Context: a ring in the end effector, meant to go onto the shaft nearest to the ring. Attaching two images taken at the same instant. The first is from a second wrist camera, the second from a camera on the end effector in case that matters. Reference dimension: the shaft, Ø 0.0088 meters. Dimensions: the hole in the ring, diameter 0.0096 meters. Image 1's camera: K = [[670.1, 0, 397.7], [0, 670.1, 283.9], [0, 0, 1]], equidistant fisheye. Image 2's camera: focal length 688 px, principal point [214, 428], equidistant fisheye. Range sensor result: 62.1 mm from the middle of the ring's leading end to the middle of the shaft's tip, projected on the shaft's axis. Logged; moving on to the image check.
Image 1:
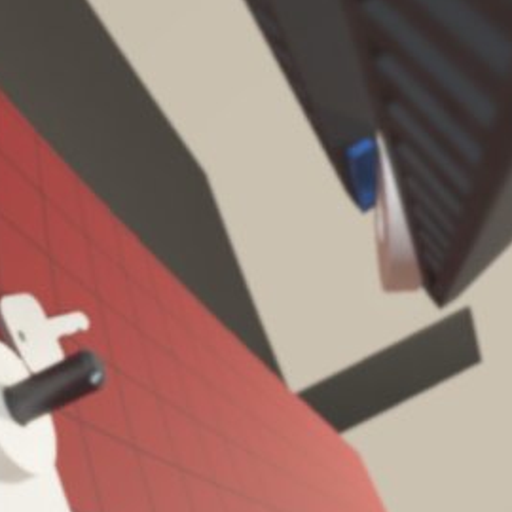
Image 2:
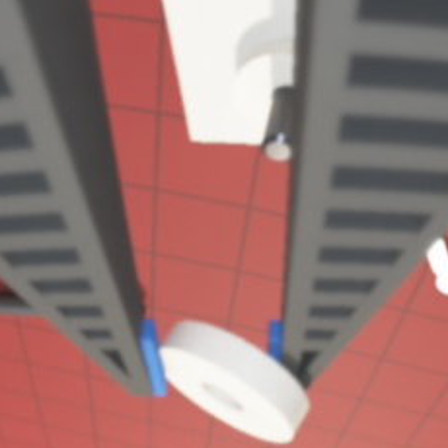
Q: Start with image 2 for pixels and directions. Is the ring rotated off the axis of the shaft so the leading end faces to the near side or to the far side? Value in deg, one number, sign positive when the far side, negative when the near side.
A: -10
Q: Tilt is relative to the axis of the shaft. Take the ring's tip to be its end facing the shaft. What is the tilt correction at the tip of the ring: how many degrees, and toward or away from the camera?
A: 10° away from the camera
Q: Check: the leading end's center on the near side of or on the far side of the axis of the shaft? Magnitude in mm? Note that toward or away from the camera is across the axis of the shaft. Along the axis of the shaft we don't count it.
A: near side, 3 mm
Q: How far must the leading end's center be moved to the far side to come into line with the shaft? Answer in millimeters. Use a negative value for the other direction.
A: 3
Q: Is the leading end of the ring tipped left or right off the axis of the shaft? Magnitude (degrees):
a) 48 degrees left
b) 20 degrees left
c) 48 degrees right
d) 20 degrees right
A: d
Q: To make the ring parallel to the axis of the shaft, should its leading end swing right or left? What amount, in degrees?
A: left, 20 degrees
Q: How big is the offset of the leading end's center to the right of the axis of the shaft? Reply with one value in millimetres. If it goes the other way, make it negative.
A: 1
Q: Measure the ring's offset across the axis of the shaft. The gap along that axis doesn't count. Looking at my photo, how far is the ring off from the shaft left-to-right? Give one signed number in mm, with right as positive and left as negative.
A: +1 mm
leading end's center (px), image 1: [379, 217]
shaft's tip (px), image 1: [99, 365]
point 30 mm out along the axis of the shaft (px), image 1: [234, 300]
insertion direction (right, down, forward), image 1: [-0.90, 0.42, -0.14]
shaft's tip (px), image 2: [277, 151]
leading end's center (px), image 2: [240, 368]
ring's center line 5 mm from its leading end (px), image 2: [226, 390]
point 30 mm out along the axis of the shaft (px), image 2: [258, 245]
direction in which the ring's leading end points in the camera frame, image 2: [0.52, -0.83, 0.22]
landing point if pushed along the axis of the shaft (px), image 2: [285, 143]
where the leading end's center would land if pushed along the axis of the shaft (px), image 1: [91, 353]
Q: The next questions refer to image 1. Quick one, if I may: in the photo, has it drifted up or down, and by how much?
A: Up, 3 mm
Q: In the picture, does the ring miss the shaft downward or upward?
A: It misses upward in the picture.
